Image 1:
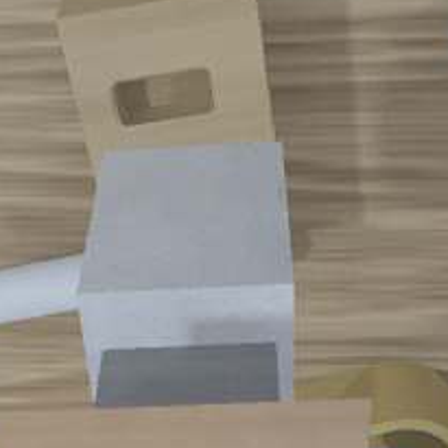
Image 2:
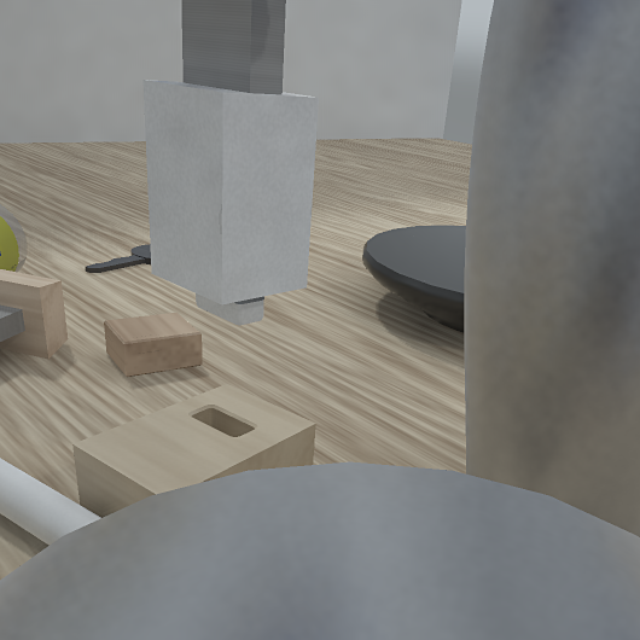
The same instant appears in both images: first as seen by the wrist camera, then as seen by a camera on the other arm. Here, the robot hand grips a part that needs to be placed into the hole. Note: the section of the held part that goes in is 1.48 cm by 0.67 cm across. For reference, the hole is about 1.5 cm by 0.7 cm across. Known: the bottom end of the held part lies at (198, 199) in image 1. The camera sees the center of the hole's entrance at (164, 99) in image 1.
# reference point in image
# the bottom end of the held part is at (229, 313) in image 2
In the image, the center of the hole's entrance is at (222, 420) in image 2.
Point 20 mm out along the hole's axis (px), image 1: (158, 157)
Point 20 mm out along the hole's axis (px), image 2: (222, 338)
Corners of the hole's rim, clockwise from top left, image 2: (189, 413), (211, 404), (257, 426), (235, 436)
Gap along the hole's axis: 28.0 mm
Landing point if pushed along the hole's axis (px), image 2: (228, 433)
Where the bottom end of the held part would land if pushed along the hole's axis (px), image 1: (201, 114)

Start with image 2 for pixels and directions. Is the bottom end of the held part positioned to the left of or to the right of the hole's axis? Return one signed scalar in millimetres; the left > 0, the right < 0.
-1.4

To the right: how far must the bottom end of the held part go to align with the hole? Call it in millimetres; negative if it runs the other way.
-1.4

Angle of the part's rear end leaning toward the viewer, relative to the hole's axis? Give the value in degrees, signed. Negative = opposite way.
-1

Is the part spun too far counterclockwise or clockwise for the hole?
Clockwise

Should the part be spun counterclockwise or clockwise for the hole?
Counterclockwise

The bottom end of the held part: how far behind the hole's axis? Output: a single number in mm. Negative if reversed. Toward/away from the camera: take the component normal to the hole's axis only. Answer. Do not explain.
-6.1

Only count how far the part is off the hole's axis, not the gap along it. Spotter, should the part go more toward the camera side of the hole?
No

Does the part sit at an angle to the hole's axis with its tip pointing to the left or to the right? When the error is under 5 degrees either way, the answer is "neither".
neither

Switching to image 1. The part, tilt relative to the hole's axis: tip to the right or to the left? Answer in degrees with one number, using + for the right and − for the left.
0

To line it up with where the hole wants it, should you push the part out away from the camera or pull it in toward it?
Pull in

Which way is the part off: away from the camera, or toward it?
away
